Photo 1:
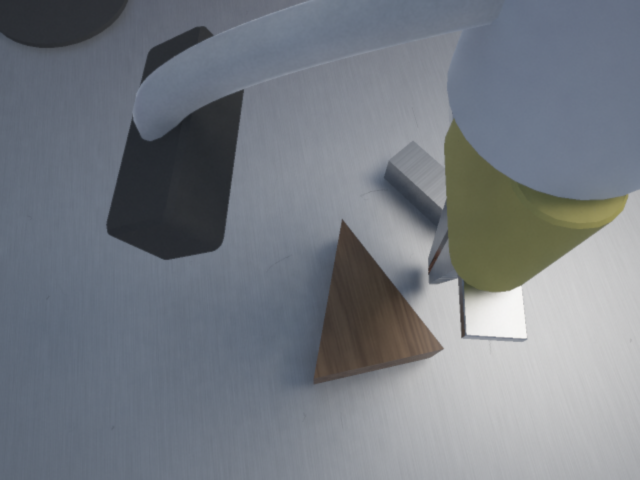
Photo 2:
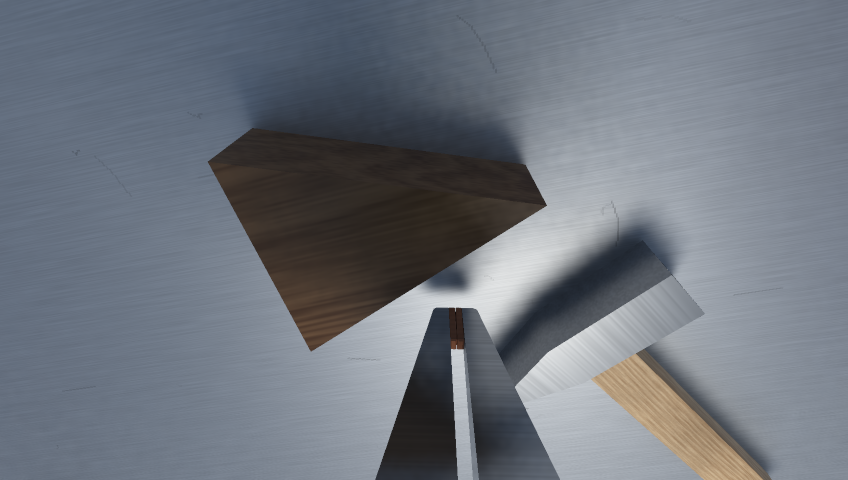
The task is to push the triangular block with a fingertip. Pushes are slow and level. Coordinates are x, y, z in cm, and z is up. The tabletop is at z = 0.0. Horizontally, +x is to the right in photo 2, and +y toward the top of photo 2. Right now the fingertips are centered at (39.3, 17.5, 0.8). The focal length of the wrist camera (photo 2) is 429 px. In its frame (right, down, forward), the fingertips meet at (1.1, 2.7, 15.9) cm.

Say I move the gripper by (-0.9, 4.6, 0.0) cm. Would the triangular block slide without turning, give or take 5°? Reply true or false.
false

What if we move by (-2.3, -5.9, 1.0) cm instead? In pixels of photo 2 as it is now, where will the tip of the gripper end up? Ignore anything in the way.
(395, 437)
